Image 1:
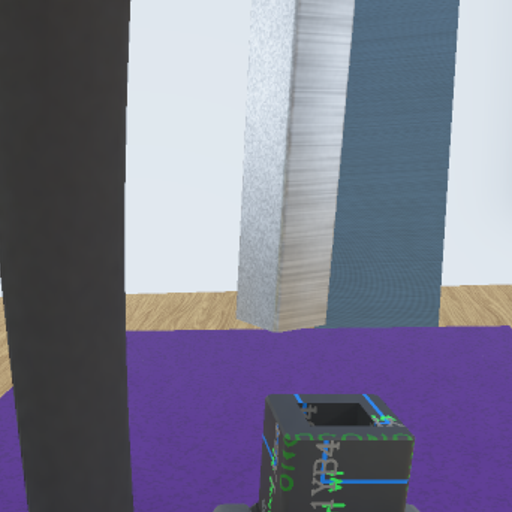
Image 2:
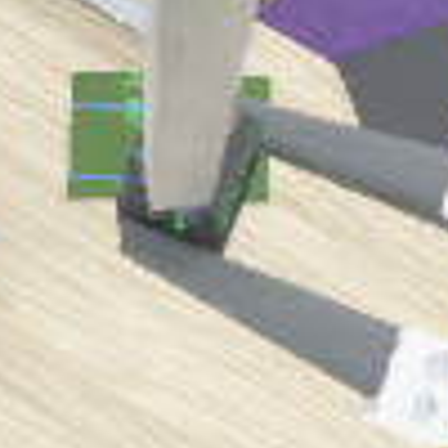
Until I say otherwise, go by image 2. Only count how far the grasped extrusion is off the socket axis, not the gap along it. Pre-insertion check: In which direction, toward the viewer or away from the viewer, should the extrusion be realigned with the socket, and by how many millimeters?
Away from the viewer, 10 mm
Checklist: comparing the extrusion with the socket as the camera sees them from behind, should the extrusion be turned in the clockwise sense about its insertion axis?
Yes
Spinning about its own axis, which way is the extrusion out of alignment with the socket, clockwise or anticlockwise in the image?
It's out anticlockwise.
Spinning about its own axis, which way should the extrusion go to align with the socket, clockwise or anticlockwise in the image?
It should go clockwise.
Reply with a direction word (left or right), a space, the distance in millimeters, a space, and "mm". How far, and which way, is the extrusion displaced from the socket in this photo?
left 2 mm
